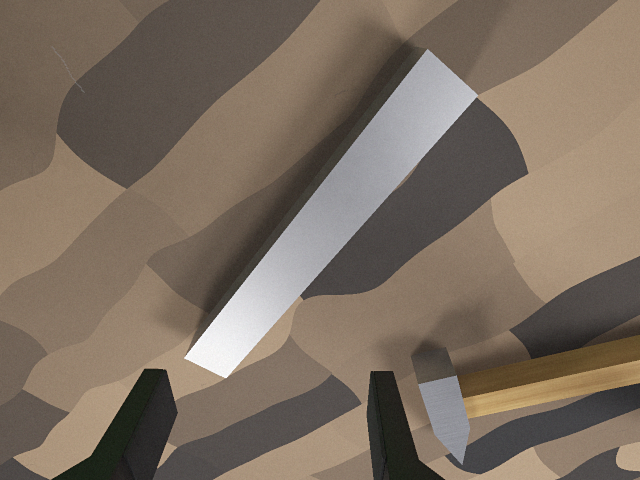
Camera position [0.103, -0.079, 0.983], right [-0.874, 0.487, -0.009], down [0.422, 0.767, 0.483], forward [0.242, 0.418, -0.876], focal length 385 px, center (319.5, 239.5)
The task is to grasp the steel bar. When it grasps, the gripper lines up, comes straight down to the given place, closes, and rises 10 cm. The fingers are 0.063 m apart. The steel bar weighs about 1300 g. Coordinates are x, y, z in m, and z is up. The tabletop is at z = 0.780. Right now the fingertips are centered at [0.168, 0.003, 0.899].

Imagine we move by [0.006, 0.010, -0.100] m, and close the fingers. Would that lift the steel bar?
No

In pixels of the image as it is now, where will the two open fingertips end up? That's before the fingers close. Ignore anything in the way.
[236, 259] and [348, 260]

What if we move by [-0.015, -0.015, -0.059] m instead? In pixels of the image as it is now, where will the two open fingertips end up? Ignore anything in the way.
[225, 245] and [372, 247]

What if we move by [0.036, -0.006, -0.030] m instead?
[119, 349] and [274, 351]

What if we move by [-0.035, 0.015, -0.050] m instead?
[298, 289] and [445, 290]

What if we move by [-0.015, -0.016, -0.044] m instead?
[213, 261] and [373, 262]

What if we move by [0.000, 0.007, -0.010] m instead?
[194, 380] and [373, 382]
